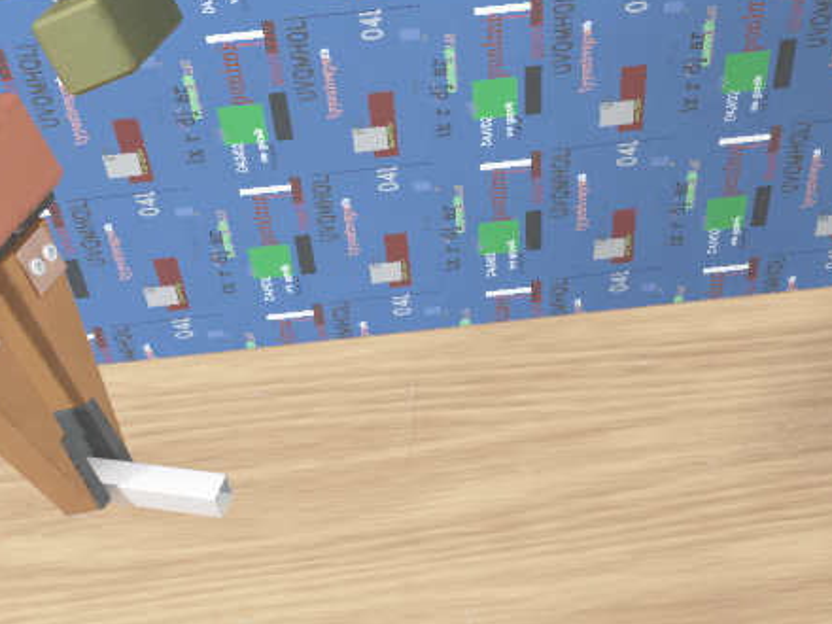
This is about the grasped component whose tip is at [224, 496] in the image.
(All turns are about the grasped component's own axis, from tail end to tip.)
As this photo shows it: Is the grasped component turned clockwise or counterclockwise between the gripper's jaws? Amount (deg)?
12° counterclockwise
